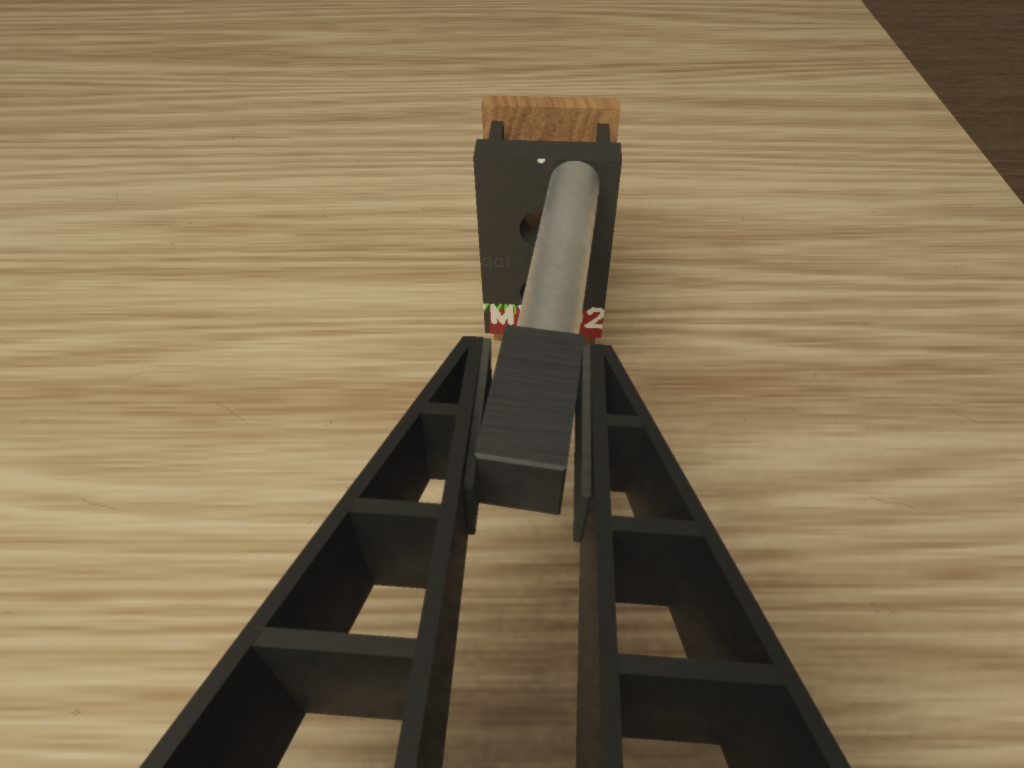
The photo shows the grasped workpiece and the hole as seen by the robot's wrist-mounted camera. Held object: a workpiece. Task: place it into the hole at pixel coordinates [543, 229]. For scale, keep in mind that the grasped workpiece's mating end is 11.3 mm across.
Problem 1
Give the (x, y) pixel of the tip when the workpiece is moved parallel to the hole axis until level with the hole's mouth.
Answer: [574, 179]

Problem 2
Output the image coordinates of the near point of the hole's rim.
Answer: [543, 209]

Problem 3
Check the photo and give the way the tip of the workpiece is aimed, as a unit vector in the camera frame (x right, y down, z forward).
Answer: [0.16, -0.74, 0.65]

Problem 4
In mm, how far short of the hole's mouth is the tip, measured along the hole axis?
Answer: 2 mm

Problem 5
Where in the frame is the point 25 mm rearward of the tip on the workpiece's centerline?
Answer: [562, 252]

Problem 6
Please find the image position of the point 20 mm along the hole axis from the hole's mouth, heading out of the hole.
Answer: [539, 284]

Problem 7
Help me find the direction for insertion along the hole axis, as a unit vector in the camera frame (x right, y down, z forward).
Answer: [0.06, -0.76, 0.64]

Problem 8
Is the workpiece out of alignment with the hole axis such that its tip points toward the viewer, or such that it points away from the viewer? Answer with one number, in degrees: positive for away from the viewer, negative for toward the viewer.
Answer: 1

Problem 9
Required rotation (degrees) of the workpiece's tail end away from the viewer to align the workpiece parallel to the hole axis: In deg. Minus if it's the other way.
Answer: 1

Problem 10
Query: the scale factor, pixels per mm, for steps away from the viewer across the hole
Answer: 3.3

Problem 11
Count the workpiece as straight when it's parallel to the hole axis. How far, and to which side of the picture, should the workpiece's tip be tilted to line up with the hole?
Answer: 5° to the left

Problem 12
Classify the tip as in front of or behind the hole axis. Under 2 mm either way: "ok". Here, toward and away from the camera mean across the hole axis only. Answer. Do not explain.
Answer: in front

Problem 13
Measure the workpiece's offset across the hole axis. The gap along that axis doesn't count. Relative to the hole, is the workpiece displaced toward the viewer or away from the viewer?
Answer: Toward the viewer
